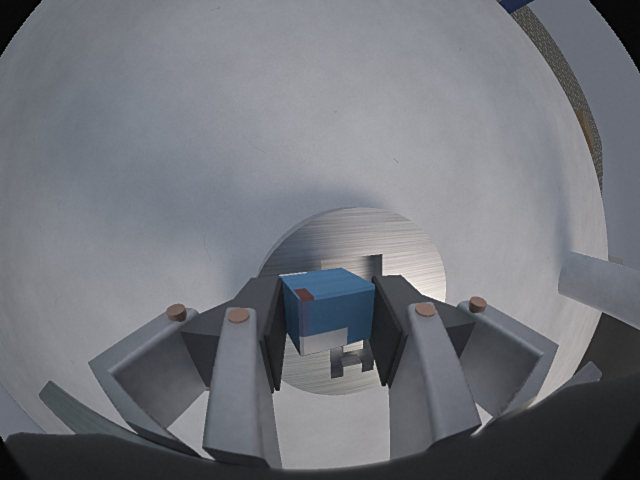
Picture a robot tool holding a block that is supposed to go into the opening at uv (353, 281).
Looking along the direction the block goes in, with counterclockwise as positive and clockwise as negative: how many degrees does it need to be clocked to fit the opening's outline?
3°

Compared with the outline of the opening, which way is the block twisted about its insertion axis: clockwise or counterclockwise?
It's twisted clockwise.

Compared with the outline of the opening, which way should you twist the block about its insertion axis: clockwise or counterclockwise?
Twist it counterclockwise.

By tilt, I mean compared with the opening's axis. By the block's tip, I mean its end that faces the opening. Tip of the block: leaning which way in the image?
Left

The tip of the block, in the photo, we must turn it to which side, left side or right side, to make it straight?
right

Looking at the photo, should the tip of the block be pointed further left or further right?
It should be pointed further right.

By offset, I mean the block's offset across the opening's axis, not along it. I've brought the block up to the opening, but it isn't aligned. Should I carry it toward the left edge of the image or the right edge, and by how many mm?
The right edge, 18.4 mm
